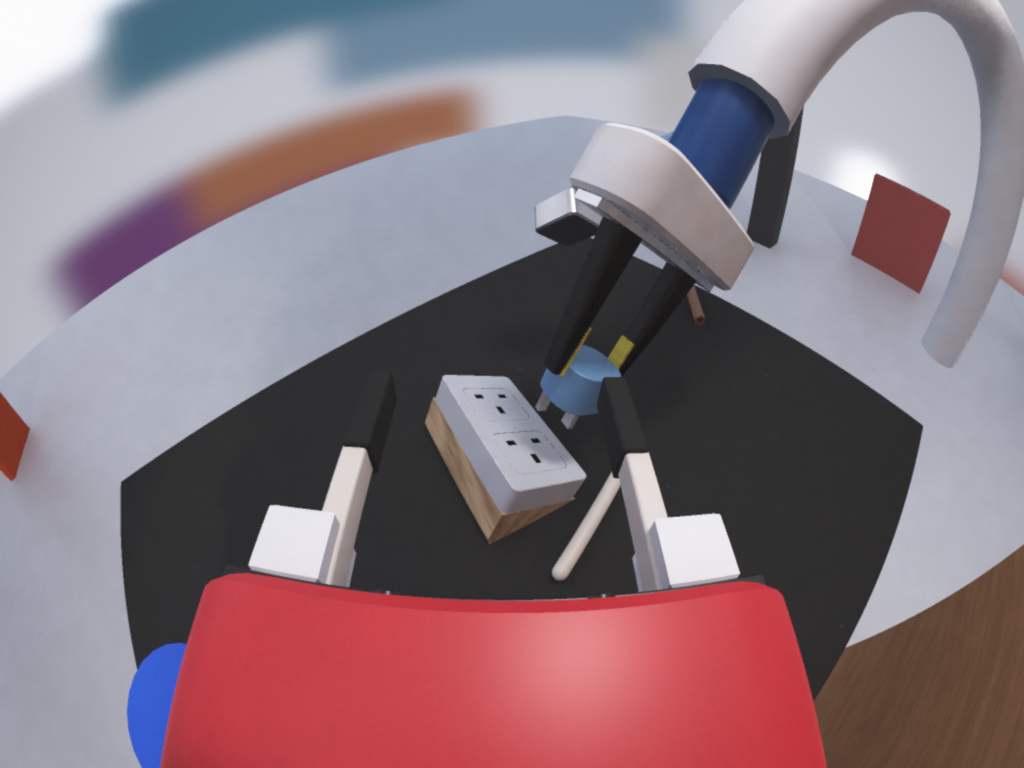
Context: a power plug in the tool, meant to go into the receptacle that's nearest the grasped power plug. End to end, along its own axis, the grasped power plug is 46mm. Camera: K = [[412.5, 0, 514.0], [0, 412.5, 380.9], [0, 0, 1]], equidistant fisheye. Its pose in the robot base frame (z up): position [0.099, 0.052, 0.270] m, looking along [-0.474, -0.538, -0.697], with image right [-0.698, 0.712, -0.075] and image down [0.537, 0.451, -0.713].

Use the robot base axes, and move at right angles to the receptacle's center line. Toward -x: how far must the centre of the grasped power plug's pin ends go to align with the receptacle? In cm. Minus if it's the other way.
-0.59
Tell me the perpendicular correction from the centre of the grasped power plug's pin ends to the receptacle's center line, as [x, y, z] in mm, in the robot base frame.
[5.9, -4.6, 3.9]
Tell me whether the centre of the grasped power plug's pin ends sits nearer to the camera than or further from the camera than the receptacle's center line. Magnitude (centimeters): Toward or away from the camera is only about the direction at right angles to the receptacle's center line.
0.45 cm further
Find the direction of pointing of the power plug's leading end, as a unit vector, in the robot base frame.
[0.42, -0.16, -0.90]
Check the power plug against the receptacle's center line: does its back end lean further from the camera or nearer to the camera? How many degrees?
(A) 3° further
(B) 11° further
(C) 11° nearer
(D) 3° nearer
D
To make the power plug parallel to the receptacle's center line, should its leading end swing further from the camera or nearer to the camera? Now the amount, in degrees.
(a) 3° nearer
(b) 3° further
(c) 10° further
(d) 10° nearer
a
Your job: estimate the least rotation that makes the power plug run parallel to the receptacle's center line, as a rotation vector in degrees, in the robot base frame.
[0, -3, 1]
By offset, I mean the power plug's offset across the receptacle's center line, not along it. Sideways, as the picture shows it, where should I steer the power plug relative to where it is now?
Further left
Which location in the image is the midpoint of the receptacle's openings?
(530, 450)
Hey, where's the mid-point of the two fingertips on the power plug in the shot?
(580, 376)
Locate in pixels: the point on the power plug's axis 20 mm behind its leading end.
(572, 394)
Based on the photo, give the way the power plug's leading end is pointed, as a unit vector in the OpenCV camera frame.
[-0.33, 0.79, 0.51]
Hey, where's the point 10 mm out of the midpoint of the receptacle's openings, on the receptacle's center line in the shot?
(535, 440)
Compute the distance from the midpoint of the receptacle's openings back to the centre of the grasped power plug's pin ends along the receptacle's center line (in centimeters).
3.23
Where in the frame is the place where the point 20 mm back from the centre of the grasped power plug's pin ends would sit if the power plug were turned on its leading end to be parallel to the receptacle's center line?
(573, 393)
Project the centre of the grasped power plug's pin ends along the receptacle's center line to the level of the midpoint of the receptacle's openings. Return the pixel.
(541, 452)
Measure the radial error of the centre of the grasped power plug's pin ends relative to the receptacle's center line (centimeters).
0.85
